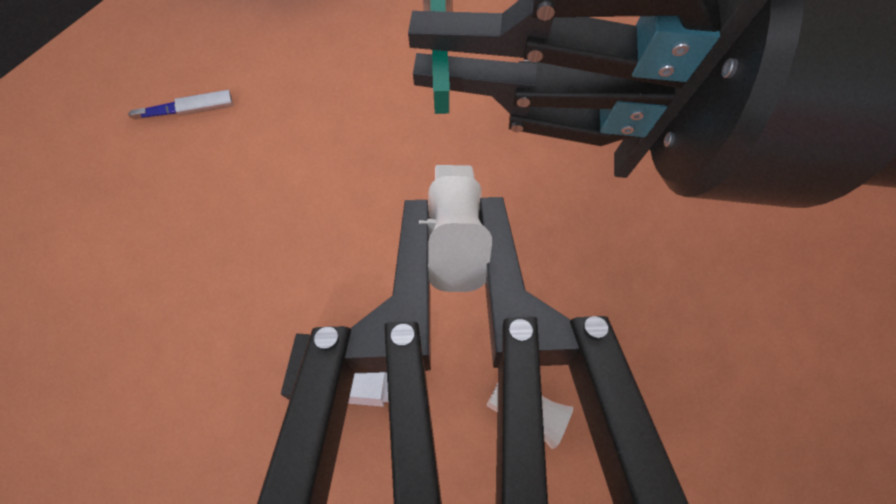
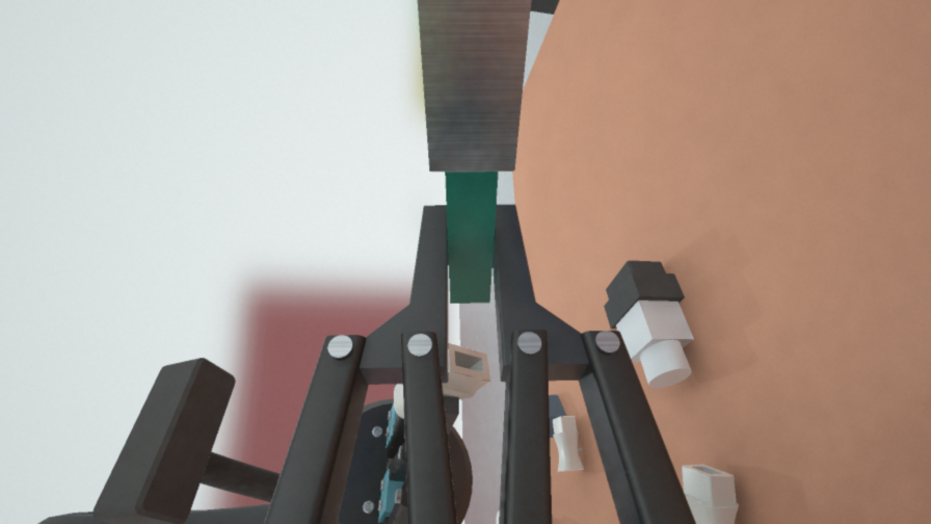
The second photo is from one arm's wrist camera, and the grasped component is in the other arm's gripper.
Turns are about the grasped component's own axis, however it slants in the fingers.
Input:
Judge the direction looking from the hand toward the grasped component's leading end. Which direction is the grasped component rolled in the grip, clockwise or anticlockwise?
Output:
clockwise

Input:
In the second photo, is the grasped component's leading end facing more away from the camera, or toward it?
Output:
toward
